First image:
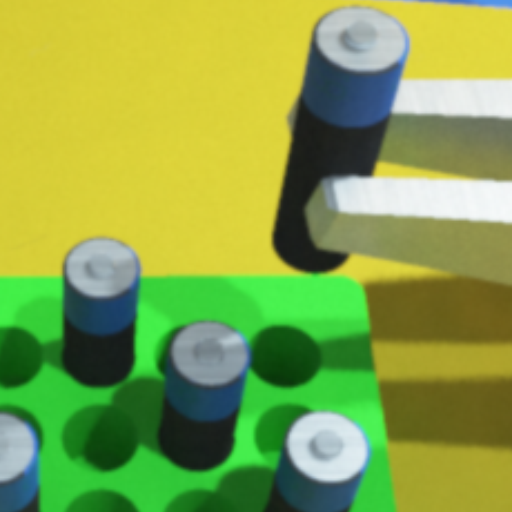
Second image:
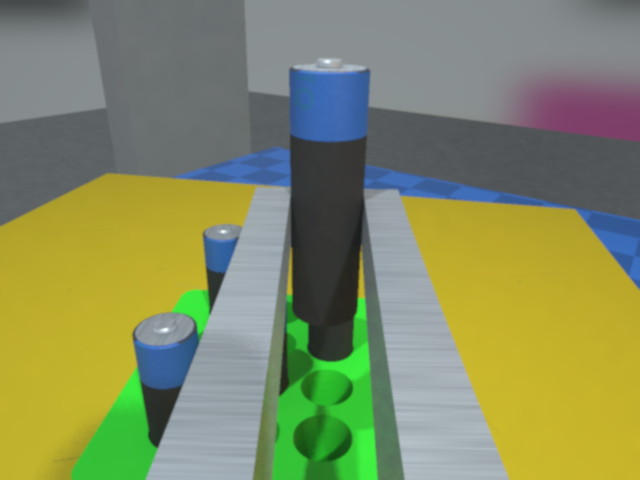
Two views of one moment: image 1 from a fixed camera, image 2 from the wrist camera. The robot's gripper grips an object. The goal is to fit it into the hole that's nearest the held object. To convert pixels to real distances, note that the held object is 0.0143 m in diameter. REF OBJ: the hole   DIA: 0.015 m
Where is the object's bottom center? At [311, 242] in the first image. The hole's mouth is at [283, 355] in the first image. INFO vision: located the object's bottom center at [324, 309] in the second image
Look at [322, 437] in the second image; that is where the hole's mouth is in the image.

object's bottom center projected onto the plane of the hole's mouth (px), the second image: [321, 437]
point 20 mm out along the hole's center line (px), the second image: [324, 373]
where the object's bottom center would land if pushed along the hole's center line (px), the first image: [284, 357]
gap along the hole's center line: 38 mm
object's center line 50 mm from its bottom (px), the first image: [361, 38]
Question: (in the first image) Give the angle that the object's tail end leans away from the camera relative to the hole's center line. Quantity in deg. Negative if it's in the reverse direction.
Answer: 0
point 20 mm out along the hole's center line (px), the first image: [297, 299]
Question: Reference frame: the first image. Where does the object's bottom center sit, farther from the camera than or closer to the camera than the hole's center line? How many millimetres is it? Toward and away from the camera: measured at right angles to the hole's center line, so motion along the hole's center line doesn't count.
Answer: 0 mm
